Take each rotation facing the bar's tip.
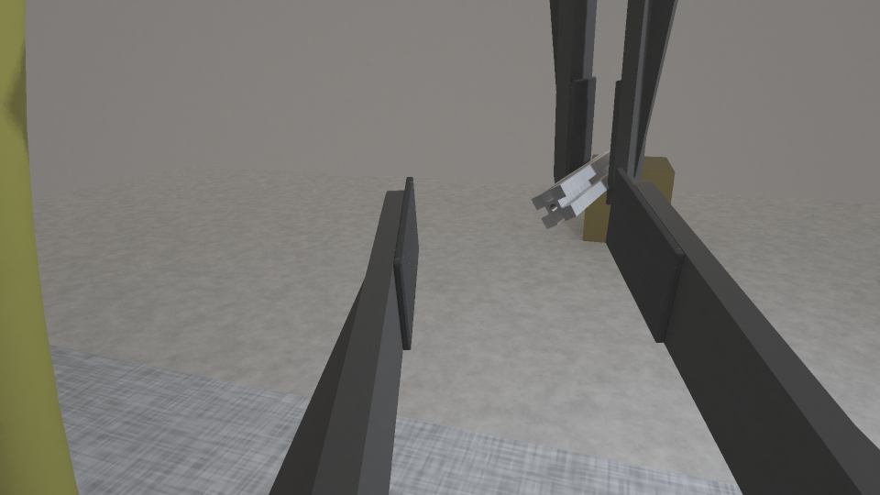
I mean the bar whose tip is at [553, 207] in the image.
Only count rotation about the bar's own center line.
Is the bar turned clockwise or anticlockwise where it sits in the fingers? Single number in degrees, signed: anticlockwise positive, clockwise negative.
31
